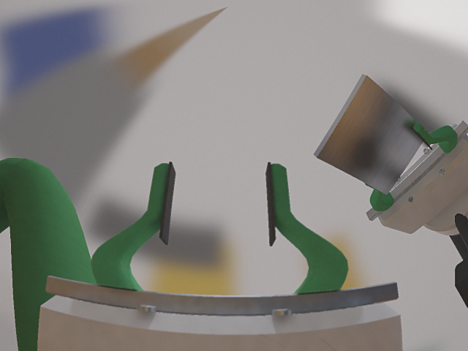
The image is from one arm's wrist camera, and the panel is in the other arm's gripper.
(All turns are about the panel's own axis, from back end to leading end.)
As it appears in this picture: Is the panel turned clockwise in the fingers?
no
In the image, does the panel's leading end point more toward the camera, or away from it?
toward
